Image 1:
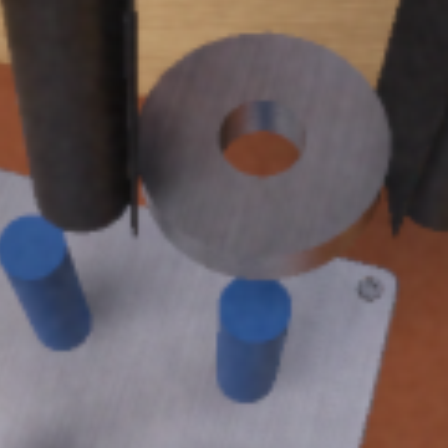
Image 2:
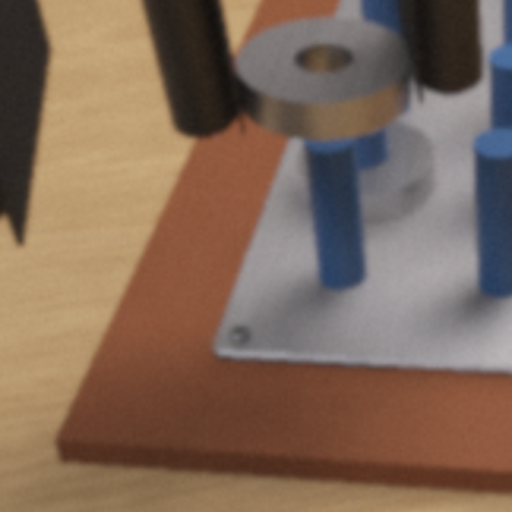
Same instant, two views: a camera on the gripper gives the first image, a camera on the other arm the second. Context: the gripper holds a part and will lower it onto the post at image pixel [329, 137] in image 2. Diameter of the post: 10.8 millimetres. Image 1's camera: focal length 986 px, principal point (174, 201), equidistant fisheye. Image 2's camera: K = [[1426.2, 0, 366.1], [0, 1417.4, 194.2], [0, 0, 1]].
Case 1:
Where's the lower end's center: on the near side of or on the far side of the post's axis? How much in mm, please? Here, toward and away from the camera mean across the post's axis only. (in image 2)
near side, 13.4 mm

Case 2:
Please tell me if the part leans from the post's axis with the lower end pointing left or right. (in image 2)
left

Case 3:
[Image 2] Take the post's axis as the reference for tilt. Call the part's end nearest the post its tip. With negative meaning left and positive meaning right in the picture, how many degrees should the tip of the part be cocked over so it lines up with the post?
2.8°
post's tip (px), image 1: (255, 307)
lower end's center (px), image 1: (262, 167)
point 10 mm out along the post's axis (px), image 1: (258, 282)
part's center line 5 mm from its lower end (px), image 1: (262, 149)
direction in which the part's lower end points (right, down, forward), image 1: [0.08, 0.43, 0.90]
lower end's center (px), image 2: (325, 95)
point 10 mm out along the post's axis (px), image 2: (324, 96)
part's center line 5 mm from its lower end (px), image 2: (324, 72)
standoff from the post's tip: 18.2 mm
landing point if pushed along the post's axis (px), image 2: (333, 174)
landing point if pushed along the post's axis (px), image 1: (256, 223)
